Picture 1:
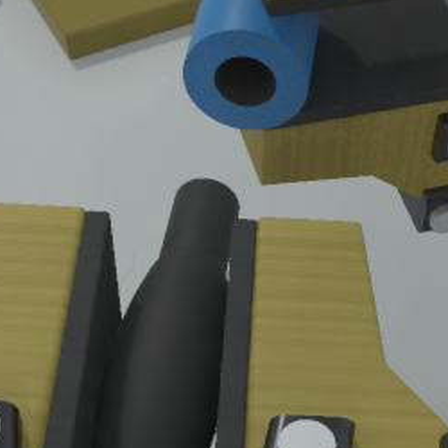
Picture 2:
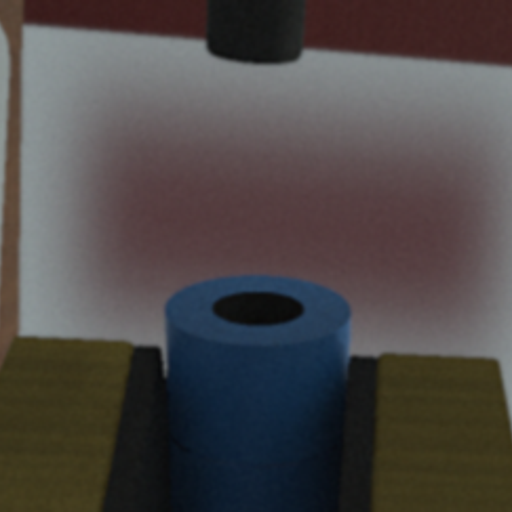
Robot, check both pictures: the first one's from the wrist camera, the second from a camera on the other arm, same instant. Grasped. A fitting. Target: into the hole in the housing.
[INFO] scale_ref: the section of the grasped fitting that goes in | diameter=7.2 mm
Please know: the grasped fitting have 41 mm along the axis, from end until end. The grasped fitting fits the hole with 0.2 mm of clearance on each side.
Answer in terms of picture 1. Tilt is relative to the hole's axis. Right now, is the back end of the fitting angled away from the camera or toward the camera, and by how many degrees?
Toward the camera, 3 degrees
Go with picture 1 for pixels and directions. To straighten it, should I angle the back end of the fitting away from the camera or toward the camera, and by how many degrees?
Away from the camera, 3 degrees
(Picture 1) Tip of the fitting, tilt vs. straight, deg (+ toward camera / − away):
-3°
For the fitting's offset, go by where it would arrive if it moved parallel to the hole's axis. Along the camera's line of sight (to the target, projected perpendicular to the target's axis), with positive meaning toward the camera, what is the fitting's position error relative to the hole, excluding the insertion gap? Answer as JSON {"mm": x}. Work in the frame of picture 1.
{"mm": -0.6}
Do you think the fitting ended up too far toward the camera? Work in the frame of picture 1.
No
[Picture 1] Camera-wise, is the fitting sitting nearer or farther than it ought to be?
farther
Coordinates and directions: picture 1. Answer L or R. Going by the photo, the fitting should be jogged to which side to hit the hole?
R
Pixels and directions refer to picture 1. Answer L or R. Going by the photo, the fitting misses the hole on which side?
L
